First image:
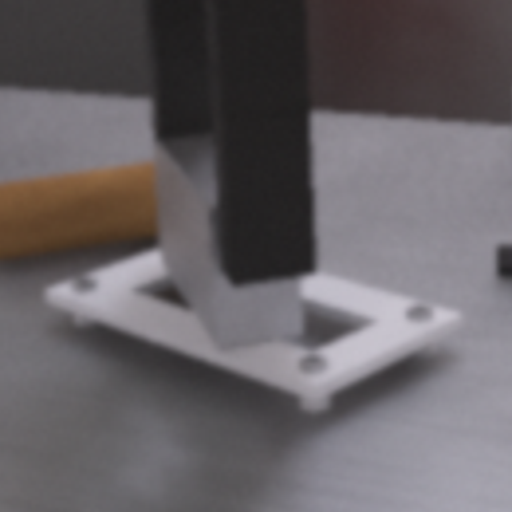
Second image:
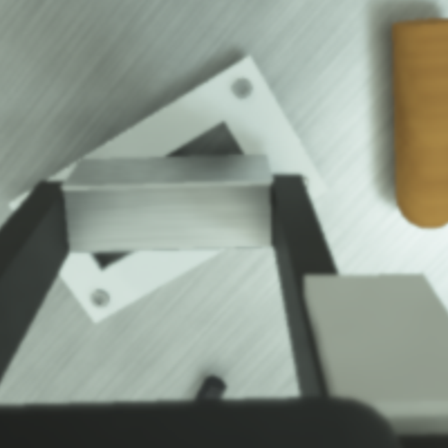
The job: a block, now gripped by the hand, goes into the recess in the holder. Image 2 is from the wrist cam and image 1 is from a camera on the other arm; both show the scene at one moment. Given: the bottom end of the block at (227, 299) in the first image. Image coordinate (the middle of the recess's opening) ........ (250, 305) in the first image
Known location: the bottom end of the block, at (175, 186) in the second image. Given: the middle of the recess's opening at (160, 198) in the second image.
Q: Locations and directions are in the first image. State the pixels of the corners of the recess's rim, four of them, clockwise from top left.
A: (129, 290), (196, 264), (380, 321), (312, 352)
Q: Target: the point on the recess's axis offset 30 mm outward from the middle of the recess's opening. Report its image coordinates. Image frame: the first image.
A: (241, 151)
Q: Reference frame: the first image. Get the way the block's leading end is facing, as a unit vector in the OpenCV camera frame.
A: [0.05, 0.97, 0.24]
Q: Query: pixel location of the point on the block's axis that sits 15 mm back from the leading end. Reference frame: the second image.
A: (171, 203)
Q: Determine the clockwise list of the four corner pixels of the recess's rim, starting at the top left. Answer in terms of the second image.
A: (62, 217), (224, 120), (260, 179), (101, 271)
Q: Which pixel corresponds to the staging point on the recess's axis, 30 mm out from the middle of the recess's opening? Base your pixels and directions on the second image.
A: (149, 238)
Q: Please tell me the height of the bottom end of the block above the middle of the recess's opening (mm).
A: 0.1
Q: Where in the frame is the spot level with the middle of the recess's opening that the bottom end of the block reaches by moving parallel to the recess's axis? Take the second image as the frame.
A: (175, 185)
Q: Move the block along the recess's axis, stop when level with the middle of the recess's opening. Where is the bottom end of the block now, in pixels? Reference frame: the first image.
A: (227, 300)
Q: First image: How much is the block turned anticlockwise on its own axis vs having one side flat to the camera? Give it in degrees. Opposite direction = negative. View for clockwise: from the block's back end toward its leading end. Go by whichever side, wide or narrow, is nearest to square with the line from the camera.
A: 13
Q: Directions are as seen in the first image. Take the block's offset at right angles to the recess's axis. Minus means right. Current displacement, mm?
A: 4.1 mm
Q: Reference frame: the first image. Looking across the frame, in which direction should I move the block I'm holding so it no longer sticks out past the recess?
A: To the right.
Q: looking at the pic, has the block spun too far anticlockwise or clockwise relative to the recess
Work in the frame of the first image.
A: clockwise
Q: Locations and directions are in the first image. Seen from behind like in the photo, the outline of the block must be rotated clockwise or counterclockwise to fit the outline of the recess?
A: counterclockwise
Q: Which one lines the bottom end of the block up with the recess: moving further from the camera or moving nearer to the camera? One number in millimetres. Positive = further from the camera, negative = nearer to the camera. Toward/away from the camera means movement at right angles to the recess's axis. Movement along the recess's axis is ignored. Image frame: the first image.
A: -3.1
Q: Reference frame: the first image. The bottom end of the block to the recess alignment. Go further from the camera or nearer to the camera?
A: nearer
